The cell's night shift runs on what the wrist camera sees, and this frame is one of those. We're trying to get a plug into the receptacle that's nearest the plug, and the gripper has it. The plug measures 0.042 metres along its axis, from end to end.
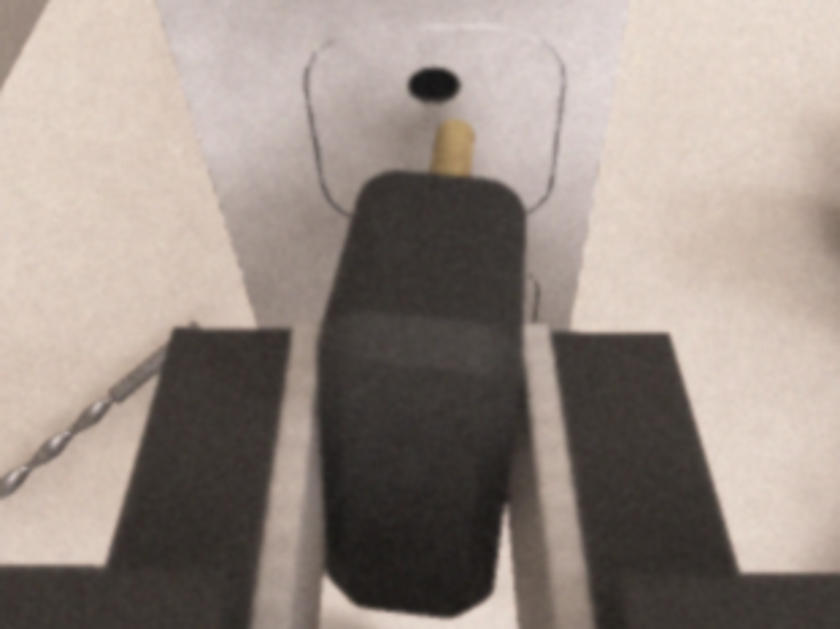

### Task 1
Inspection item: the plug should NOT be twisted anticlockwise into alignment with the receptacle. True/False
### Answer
False
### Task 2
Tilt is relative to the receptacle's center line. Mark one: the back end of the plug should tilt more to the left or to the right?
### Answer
right
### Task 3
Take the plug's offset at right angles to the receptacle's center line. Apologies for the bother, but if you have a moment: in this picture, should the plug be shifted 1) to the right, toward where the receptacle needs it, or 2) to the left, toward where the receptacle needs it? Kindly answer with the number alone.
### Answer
2
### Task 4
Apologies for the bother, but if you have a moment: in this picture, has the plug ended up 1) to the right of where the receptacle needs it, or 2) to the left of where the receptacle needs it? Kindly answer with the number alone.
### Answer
1
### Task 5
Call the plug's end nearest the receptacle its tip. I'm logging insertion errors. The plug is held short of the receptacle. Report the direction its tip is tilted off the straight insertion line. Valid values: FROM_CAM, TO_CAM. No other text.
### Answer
FROM_CAM
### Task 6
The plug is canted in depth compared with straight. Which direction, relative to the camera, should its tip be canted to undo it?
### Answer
Toward the camera
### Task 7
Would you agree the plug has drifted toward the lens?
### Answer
Yes
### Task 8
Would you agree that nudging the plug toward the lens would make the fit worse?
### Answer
Yes
